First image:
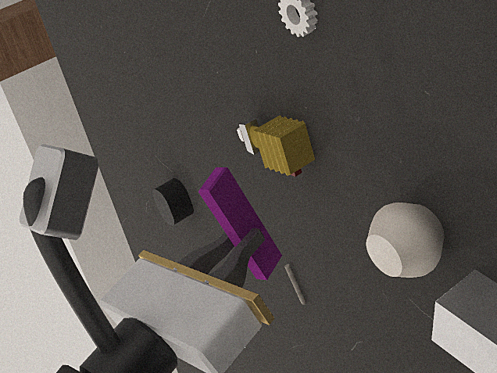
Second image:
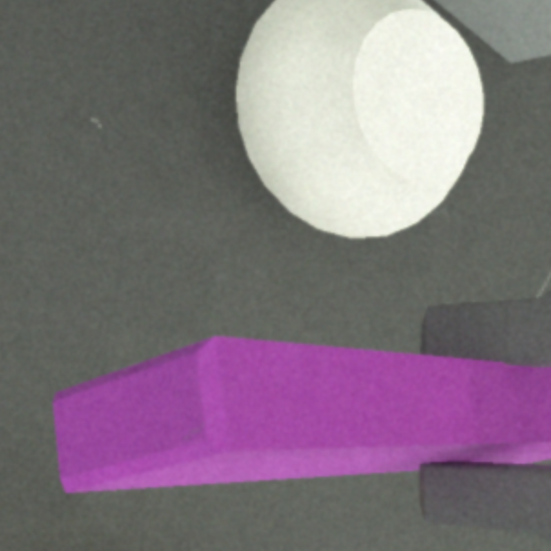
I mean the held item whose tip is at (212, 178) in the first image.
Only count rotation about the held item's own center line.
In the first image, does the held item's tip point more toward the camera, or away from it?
toward
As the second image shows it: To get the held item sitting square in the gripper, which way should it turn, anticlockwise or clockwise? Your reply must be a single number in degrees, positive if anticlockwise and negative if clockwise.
-11
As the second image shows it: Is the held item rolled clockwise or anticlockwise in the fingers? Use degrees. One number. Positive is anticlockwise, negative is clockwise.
+11
